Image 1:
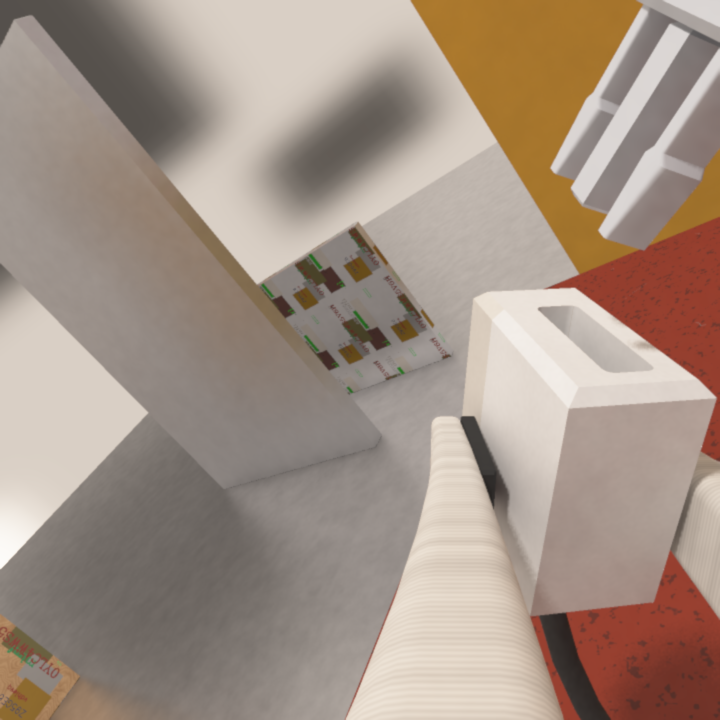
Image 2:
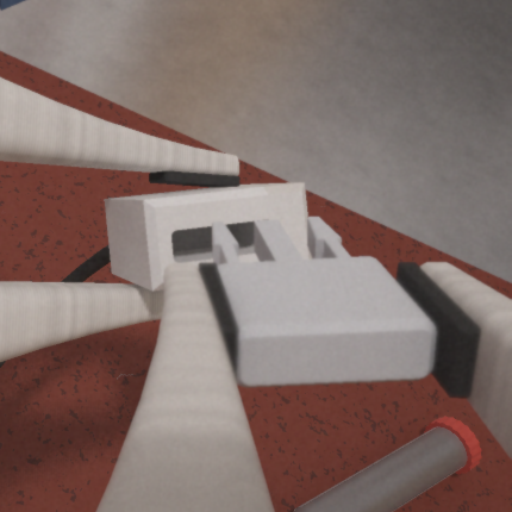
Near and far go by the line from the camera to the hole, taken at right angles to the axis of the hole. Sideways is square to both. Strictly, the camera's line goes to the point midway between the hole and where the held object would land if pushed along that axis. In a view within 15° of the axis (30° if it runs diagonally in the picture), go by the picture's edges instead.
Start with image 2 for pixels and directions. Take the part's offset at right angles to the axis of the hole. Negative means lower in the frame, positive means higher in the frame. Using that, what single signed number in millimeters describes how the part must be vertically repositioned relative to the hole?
-2.3 mm
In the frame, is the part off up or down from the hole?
up
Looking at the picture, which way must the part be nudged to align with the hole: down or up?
Down
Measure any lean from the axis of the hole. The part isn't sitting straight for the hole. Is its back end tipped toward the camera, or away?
Toward
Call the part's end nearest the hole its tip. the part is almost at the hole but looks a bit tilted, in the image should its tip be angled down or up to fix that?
its tip should be angled down.
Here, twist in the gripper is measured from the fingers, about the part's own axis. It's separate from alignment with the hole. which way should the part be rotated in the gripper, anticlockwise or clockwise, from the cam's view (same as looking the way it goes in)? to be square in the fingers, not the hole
clockwise
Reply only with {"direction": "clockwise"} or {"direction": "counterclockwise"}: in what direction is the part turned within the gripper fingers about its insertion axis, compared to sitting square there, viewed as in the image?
{"direction": "counterclockwise"}
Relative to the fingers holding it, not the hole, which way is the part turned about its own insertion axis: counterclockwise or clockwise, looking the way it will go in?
Counterclockwise
